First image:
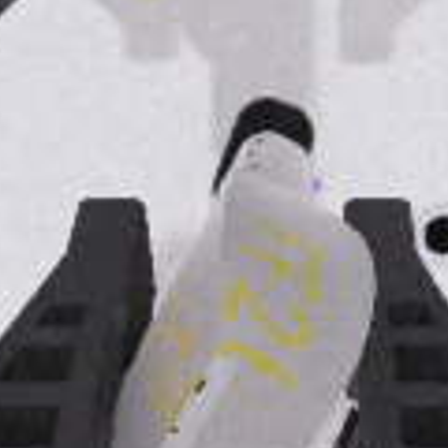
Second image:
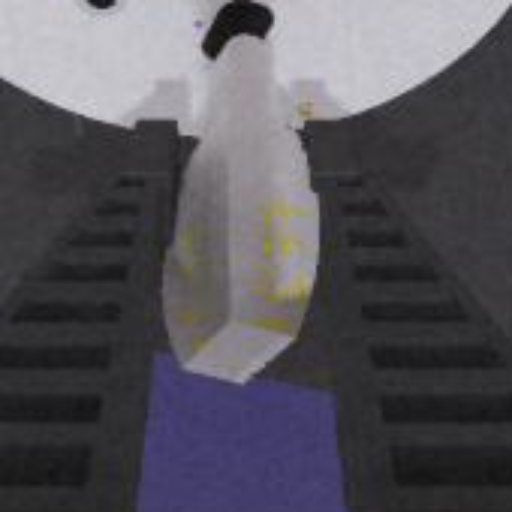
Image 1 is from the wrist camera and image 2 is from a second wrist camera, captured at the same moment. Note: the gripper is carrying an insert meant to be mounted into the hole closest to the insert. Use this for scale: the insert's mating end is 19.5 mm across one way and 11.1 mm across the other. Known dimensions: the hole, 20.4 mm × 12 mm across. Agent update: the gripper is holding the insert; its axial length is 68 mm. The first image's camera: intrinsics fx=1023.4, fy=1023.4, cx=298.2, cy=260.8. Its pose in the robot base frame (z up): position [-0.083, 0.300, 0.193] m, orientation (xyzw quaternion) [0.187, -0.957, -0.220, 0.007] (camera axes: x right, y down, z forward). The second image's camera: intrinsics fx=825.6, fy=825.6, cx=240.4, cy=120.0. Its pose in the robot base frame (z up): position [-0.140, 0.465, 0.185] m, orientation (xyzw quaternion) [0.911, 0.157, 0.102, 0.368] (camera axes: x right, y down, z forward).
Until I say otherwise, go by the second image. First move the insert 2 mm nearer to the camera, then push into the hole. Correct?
Not yet. That move goes the wrong way. Tilt the insert's tail end 7° further from the camera, pivoting on its leading end. Twist it 7° anticlockwise, as seen from its tail end. Shift the insert 2 mm further from the camera. Then push it straight in.
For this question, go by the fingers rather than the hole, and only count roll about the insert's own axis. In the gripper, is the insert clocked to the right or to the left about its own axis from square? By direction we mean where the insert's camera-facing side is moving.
right
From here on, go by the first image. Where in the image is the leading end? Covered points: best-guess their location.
[258, 192]
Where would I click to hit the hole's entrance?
[262, 164]
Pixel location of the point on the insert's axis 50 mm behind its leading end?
[241, 354]
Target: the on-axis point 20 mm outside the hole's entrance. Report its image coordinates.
[256, 192]
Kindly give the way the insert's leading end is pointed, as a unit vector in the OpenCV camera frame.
[0.00, -0.41, 0.91]
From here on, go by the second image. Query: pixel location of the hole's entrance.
[237, 33]
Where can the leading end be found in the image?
[238, 66]
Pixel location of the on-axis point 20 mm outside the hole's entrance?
[238, 102]
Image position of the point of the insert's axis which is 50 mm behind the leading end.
[237, 258]
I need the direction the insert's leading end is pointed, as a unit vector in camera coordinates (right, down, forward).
[0.00, -0.72, 0.70]
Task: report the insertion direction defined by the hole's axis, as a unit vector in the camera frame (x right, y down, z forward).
[-0.01, -0.80, 0.60]
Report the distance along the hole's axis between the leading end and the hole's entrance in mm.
12 mm
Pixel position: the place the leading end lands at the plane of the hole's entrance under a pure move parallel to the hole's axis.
[237, 27]
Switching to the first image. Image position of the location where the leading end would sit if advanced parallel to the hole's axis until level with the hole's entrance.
[261, 176]
